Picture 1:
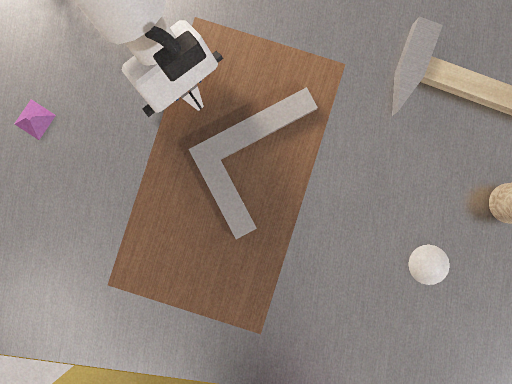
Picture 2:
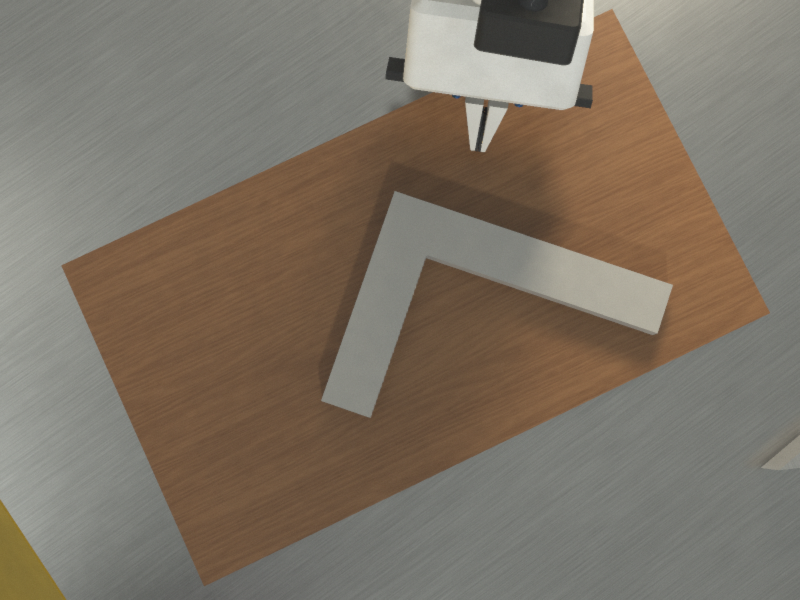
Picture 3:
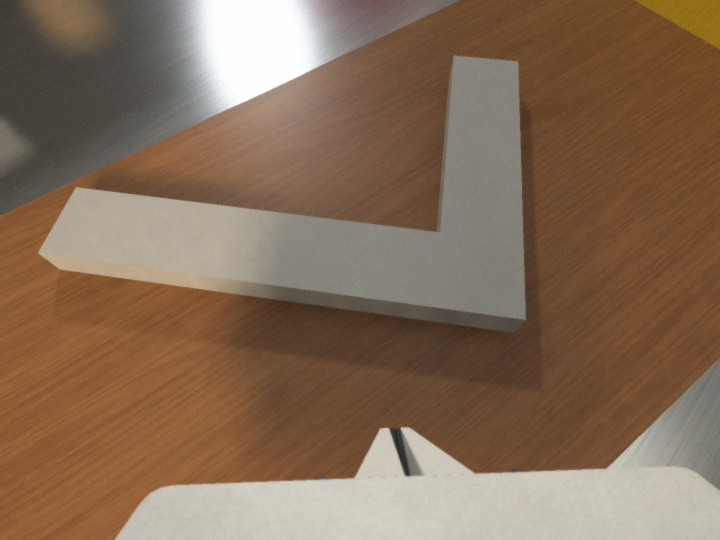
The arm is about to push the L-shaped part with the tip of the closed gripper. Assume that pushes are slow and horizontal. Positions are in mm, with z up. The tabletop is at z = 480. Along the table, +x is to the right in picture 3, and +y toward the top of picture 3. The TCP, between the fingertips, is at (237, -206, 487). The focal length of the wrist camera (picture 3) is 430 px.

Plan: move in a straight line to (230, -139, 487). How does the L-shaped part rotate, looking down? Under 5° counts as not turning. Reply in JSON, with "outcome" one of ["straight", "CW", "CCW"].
{"outcome": "straight"}
